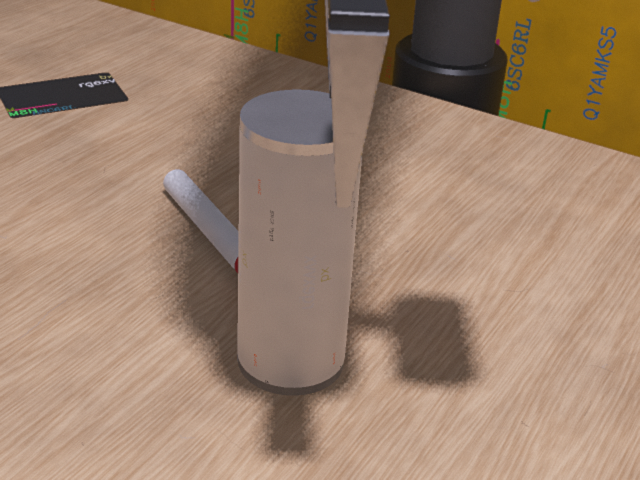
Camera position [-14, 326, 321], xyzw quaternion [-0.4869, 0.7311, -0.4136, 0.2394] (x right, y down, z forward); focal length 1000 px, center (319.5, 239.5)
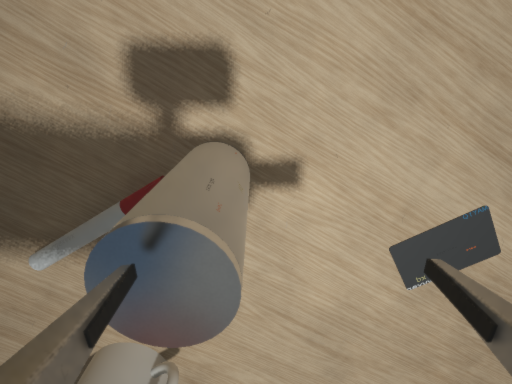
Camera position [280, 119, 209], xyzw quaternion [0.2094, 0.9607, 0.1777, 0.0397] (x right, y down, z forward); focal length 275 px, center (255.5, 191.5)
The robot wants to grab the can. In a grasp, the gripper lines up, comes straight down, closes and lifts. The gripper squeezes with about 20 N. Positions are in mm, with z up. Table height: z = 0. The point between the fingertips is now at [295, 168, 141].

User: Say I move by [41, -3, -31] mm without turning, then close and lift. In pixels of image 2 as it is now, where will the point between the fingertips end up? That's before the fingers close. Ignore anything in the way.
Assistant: [182, 250]

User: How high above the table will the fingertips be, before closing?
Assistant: 109 mm

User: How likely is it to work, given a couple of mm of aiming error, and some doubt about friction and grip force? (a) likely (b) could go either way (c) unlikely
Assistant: a
